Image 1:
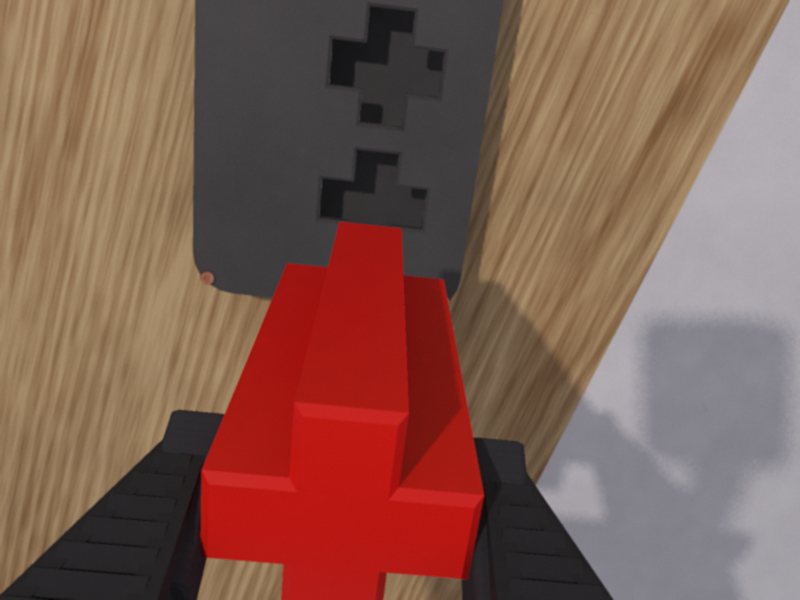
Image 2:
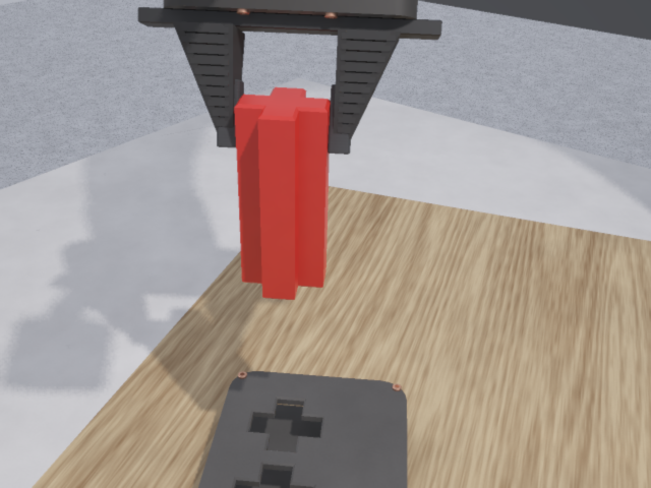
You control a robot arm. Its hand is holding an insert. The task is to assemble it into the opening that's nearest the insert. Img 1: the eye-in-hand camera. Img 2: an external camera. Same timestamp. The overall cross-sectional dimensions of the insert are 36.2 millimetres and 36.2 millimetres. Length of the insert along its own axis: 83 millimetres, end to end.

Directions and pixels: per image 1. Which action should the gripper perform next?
It's lined up and straight, so push it straight in.
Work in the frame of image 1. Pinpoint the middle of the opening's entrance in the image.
[372, 204]
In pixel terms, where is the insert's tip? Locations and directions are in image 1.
[363, 297]
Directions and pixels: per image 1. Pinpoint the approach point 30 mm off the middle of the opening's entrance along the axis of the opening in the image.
[370, 228]
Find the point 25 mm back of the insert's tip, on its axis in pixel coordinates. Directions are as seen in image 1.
[358, 343]
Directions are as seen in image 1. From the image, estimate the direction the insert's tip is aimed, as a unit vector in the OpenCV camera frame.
[-0.01, -0.38, 0.93]
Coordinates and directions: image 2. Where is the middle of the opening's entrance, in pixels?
[286, 423]
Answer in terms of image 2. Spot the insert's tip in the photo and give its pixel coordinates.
[284, 278]
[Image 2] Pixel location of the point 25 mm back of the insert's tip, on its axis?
[284, 229]
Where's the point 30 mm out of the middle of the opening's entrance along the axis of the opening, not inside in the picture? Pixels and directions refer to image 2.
[285, 378]
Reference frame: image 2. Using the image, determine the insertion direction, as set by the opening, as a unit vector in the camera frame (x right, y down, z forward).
[-0.02, 0.86, 0.51]
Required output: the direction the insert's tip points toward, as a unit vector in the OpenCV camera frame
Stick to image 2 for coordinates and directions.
[-0.02, 0.87, 0.50]
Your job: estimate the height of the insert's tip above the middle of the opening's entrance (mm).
88.9
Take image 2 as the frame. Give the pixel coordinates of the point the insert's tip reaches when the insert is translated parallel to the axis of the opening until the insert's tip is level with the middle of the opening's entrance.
[285, 423]
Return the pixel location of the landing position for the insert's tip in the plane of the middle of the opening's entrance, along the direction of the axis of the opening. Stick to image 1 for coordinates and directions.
[372, 204]
